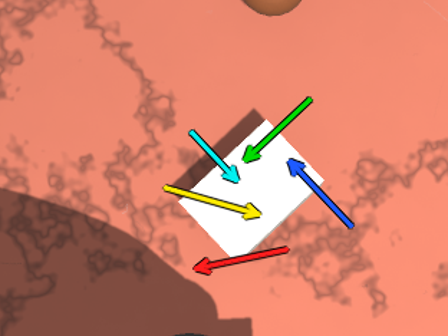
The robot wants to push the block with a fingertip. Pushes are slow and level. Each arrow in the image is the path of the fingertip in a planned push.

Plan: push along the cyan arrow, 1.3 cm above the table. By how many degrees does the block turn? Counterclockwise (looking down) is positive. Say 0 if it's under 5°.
0
